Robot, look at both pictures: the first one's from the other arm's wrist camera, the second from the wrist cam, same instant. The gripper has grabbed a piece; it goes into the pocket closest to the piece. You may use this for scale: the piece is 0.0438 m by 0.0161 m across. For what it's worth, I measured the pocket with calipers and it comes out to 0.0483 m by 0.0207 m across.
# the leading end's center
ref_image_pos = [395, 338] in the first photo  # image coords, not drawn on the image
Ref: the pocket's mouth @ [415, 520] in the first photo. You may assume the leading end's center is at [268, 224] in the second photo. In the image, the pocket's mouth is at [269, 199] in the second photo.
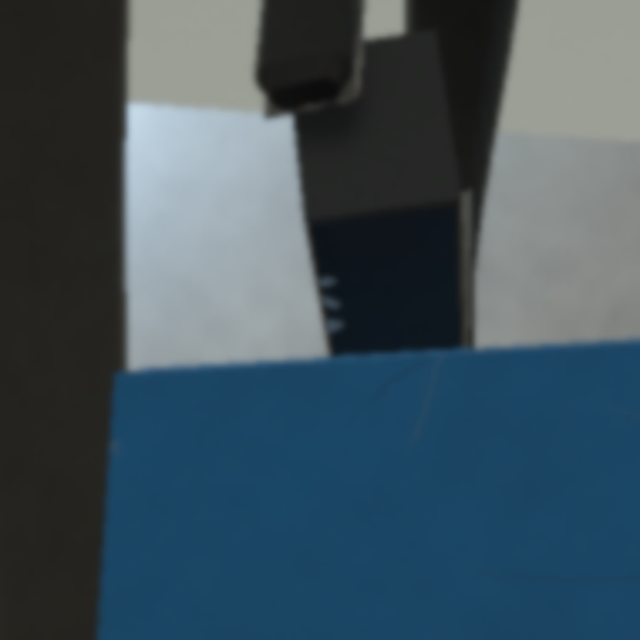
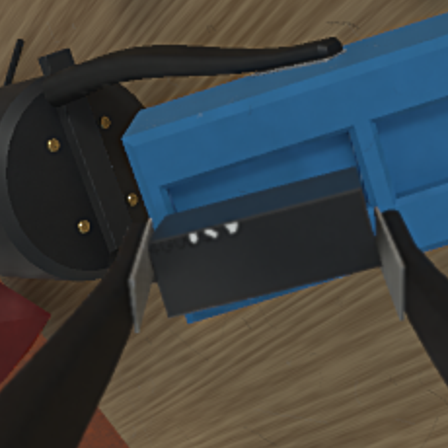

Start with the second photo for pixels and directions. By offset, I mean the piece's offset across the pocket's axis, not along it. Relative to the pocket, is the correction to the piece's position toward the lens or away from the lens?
Away from the lens
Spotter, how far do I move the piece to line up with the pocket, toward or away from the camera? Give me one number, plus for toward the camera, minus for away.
-1.1 mm
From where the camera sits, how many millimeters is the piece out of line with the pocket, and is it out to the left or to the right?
1.3 mm, to the left
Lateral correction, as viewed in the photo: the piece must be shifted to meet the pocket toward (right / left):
Right
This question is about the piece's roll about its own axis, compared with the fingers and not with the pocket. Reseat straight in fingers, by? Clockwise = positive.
+12.8°
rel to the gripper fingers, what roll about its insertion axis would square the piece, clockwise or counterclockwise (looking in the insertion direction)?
clockwise
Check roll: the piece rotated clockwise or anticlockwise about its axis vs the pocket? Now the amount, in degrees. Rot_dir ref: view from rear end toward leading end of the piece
1.4° clockwise
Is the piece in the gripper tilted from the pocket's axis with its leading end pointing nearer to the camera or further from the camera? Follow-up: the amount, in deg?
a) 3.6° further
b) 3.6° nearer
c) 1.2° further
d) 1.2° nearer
a
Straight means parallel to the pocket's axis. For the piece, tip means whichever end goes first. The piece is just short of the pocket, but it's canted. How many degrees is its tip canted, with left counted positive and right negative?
-6.0°
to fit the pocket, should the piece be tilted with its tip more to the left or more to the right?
left
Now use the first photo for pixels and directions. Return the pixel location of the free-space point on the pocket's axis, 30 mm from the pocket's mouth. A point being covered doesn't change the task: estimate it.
[405, 305]
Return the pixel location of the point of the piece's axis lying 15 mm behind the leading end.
[382, 231]
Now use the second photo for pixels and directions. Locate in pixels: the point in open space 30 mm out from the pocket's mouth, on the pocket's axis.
[277, 236]
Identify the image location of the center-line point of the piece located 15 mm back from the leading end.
[264, 243]
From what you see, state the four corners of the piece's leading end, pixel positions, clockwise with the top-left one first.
[168, 216], [353, 167], [371, 233], [187, 279]
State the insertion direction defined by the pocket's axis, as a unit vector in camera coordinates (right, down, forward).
[-0.02, -0.21, 0.98]
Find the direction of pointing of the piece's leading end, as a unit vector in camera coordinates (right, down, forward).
[0.10, -0.17, 0.98]
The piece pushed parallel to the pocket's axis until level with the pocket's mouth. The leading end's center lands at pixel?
[263, 196]
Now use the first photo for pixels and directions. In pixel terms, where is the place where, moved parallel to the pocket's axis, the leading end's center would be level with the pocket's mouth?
[403, 515]
